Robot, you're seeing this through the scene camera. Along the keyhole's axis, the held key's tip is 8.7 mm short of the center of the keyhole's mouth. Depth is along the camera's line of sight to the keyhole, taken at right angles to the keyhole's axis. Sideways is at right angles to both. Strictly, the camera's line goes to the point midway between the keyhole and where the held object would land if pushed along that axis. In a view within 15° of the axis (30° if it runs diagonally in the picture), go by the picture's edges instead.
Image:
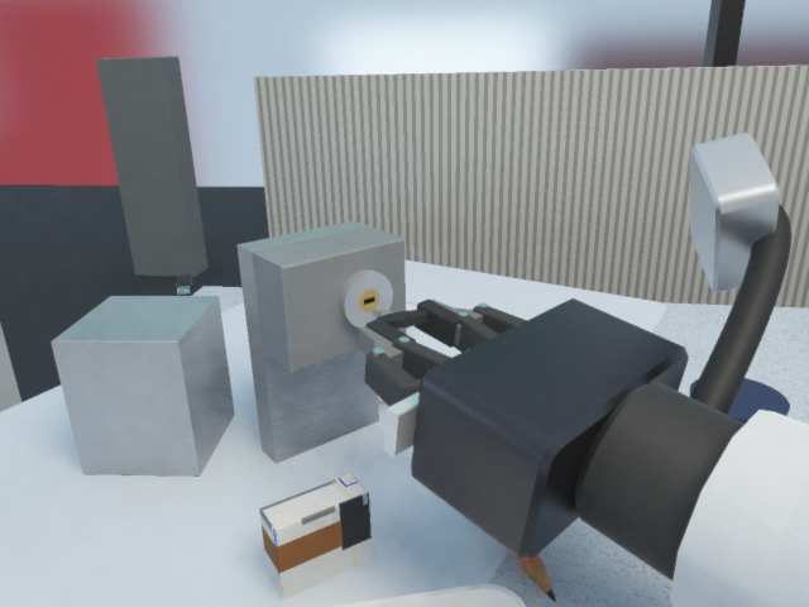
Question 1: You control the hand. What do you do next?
Swing the held key's tail end 4° toward the bottom of the picture and 19° to the far side, pivoting on its leading end. Move the held key 4 mm toward the top of the picture. Then slide it straight in.
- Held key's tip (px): (374, 312)
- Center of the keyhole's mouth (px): (369, 300)
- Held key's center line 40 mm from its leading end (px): (405, 320)
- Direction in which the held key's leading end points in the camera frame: [-0.39, -0.09, 0.92]
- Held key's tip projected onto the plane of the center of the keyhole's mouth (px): (365, 307)
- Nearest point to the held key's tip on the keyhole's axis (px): (378, 305)
